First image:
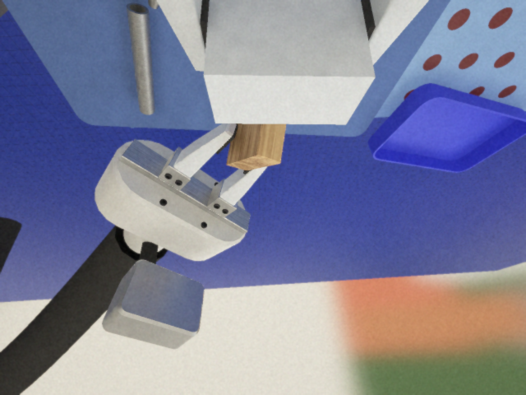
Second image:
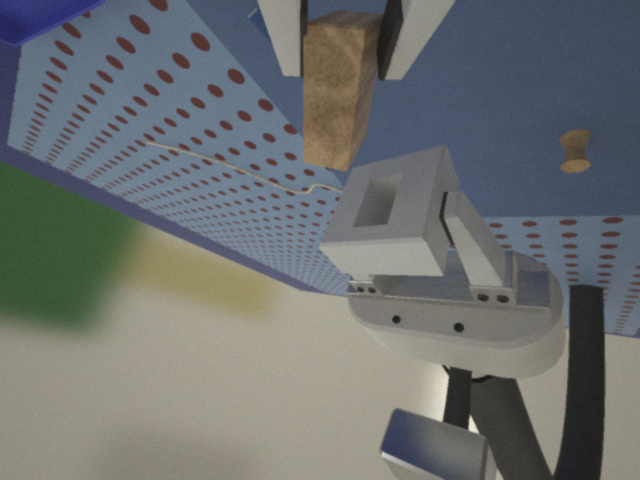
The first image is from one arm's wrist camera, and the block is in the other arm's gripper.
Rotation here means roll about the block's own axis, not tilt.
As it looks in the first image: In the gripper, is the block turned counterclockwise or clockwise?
Counterclockwise
